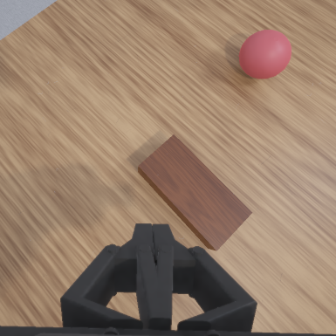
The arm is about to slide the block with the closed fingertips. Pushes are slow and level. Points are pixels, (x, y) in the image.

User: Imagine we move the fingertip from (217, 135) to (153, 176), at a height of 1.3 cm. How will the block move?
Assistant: It slides, and turns counterclockwise by about 50° (seen from above).
